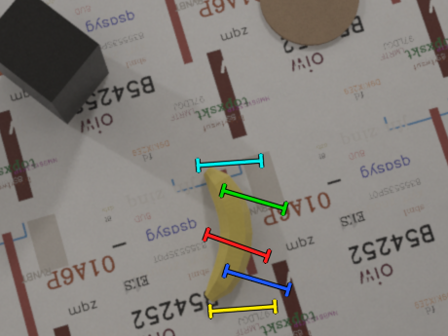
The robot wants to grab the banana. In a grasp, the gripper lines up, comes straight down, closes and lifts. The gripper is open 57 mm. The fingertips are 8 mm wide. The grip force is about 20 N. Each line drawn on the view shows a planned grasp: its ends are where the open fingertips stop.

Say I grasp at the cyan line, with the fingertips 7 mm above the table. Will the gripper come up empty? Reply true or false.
true
